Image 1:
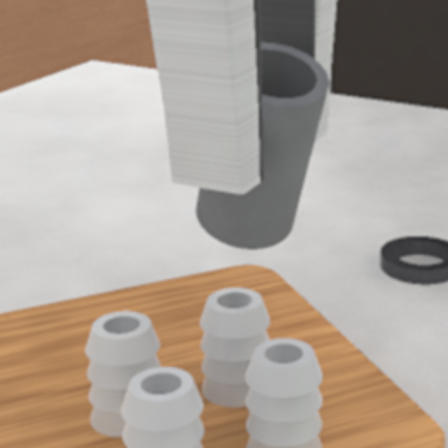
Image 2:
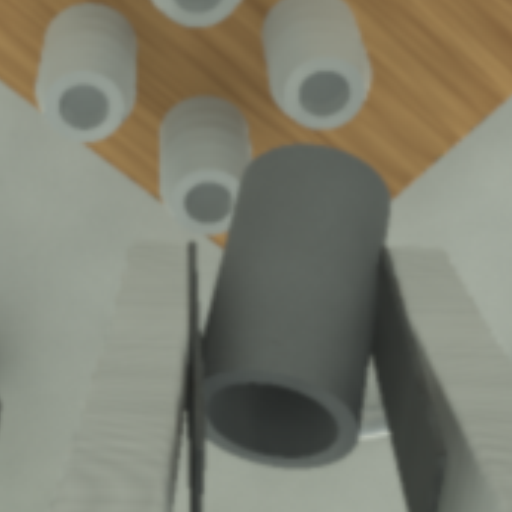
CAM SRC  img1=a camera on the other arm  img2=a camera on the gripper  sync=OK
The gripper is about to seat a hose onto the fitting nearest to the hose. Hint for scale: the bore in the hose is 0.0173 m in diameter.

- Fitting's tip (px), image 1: (234, 300)
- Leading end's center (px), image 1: (244, 215)
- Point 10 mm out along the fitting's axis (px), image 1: (233, 262)
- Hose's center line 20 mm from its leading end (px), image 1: (259, 147)
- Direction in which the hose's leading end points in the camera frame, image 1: [-0.20, 0.78, 0.59]
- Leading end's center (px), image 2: (314, 195)
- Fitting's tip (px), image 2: (324, 93)
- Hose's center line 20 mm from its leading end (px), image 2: (294, 301)
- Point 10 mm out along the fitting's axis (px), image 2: (331, 122)
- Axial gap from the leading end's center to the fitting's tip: 24.1 mm
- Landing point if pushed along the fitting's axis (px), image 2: (299, 120)
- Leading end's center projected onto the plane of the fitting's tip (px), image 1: (246, 310)

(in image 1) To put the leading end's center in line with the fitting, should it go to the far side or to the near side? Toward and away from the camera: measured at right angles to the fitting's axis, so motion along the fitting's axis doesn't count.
Far side

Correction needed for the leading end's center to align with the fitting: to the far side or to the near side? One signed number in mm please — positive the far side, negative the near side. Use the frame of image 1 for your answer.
5.6

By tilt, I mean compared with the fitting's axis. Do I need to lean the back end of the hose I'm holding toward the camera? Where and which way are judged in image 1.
No.

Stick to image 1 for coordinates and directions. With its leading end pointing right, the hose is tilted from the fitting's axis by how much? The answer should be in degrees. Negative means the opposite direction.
-10

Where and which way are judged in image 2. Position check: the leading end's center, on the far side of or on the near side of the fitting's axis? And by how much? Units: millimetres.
3.8 mm to the far side

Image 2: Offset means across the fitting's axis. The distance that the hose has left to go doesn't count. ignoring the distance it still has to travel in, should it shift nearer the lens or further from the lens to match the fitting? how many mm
nearer the lens, 3.8 mm
